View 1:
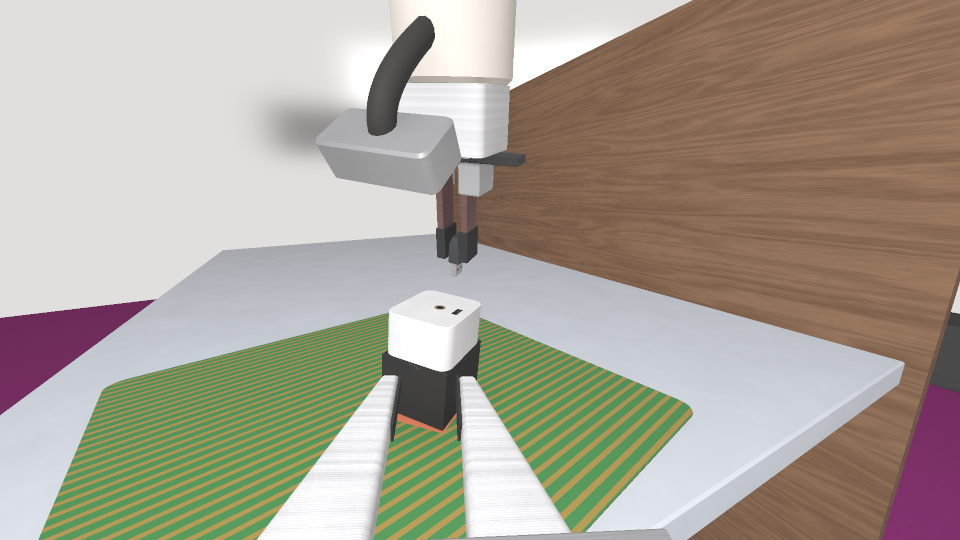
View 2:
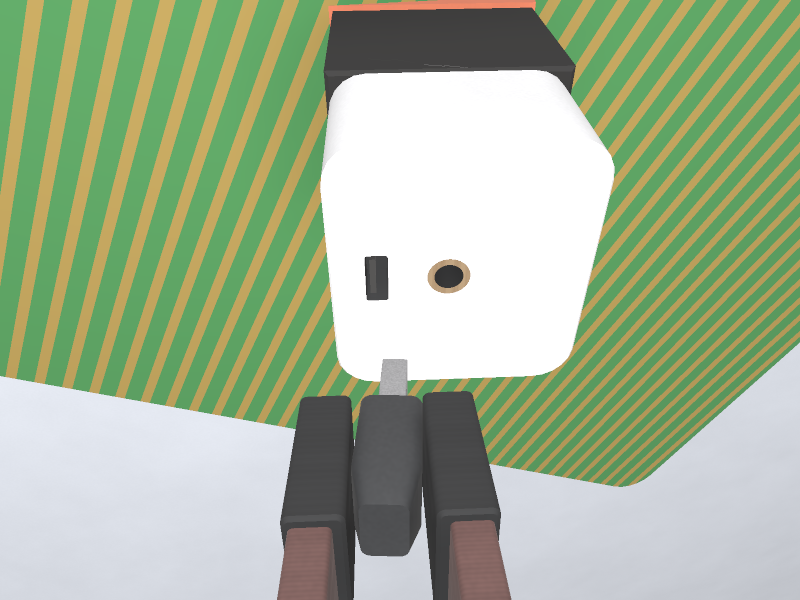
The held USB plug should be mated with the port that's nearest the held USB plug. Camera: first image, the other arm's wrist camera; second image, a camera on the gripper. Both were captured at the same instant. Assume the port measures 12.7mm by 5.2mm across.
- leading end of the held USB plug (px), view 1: (456, 273)
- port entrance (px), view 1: (457, 311)
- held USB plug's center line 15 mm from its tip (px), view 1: (457, 257)
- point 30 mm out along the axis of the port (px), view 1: (459, 277)
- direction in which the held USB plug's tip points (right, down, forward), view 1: [-0.09, 0.88, 0.47]
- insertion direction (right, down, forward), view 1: [-0.09, 0.96, 0.27]
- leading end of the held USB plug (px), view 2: (395, 385)
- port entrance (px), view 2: (376, 278)
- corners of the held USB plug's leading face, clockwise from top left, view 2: (382, 358), (407, 358), (407, 411), (383, 410)
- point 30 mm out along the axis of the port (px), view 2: (378, 376)
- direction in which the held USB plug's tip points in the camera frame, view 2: [0.04, -0.48, 0.88]
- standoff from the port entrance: 33.3 mm
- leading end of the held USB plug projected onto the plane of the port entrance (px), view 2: (390, 275)
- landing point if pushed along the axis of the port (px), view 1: (453, 311)
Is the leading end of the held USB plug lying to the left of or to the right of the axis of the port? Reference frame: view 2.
right
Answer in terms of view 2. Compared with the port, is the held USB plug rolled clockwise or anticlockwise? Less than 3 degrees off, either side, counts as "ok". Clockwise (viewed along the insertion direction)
ok
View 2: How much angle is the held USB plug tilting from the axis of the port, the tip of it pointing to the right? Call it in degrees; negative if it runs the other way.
+4
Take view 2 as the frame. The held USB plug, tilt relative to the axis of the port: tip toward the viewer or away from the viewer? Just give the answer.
away
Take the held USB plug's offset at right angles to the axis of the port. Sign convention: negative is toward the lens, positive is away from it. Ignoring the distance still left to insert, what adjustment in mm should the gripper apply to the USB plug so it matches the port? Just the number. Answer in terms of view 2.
0.9
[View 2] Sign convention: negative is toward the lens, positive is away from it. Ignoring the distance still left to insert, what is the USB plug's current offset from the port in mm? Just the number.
-0.9
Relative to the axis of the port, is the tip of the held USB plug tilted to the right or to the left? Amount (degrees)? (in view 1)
1 degree right
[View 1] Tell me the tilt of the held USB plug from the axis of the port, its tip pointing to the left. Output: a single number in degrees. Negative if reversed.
-1
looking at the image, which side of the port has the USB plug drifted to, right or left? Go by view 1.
left
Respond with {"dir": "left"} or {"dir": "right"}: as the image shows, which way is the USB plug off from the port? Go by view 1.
{"dir": "left"}
